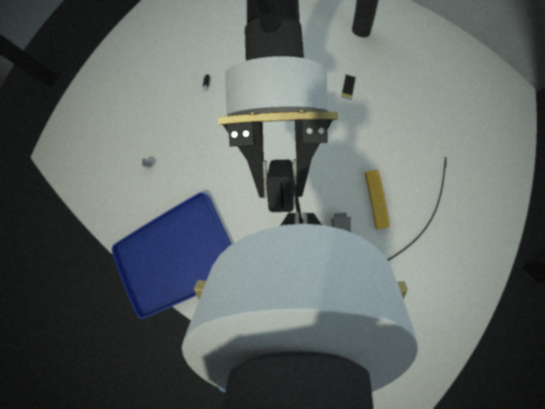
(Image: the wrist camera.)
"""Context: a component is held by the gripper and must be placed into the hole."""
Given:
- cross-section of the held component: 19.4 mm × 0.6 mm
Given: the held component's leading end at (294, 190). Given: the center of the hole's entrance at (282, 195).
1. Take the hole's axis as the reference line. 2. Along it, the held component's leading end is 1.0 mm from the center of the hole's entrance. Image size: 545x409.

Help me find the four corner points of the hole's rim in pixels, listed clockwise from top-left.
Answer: (280, 183), (282, 183), (283, 207), (281, 207)

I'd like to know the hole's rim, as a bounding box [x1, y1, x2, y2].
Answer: [280, 183, 283, 207]

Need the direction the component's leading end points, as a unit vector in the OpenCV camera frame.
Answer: [0.00, -0.54, 0.84]

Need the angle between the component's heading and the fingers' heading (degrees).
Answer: 6

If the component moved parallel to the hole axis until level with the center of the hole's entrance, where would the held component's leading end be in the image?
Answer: (294, 189)

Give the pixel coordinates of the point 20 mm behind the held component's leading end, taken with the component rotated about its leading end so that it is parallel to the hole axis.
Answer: (295, 204)

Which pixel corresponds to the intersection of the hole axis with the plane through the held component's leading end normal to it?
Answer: (282, 196)

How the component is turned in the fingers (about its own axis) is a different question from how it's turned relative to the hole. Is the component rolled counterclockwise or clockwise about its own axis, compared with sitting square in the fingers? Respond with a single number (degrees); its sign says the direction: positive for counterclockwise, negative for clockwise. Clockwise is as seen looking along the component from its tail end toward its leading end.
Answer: 0

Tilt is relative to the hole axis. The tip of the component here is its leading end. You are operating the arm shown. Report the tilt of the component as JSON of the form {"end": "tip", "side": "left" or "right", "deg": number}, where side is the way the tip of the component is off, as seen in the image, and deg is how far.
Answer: {"end": "tip", "side": "left", "deg": 3}

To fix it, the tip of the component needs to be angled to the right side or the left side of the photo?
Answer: It needs to be angled to the right side.

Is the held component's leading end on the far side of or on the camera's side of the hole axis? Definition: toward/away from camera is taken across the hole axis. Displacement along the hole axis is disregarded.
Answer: Camera's side

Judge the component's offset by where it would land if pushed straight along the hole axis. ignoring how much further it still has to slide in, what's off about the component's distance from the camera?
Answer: it's too close

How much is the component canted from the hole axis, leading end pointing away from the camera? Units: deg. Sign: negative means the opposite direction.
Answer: -2

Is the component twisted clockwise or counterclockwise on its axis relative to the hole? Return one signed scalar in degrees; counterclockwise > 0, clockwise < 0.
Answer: 0

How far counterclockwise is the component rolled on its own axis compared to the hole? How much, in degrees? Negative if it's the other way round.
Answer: 0
